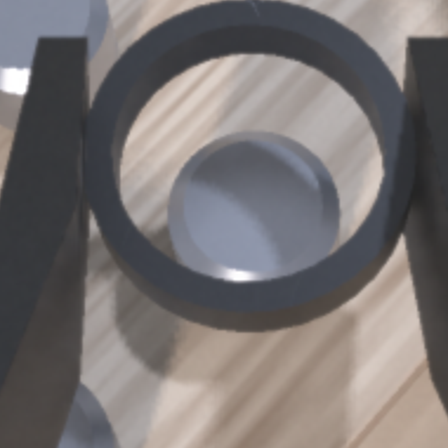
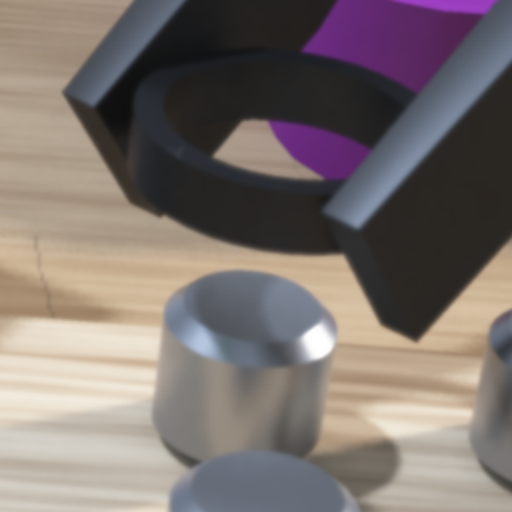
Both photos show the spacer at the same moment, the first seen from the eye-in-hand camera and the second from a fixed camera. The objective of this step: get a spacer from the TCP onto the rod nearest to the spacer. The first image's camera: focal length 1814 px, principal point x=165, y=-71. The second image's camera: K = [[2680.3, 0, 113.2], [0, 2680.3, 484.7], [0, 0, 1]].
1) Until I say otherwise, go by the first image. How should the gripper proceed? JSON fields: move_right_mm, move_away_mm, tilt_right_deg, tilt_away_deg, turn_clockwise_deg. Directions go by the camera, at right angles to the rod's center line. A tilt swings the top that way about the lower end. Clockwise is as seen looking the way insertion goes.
{"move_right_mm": -0.1, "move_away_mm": 2.1, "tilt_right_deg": 0, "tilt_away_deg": 0, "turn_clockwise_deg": 0}
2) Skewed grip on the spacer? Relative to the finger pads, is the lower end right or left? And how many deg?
4.6° right
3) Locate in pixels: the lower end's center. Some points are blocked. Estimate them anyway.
x=250, y=174
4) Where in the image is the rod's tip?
x=252, y=205
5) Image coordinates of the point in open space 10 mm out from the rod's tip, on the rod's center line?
x=249, y=173
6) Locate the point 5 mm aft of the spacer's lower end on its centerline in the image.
x=248, y=157
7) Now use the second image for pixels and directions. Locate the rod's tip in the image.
x=252, y=305
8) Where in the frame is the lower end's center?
x=281, y=179
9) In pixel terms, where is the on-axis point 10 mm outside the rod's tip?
x=264, y=227
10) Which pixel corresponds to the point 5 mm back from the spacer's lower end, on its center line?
x=287, y=138
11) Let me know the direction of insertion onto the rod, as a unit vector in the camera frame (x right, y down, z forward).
[-0.09, 0.82, 0.57]
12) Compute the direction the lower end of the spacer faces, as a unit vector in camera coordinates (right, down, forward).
[-0.10, 0.82, 0.57]
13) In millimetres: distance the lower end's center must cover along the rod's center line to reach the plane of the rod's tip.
15.3 mm
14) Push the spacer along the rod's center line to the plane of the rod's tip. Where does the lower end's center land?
x=263, y=299
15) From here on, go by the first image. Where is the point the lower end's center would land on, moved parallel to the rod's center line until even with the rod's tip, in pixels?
x=255, y=222
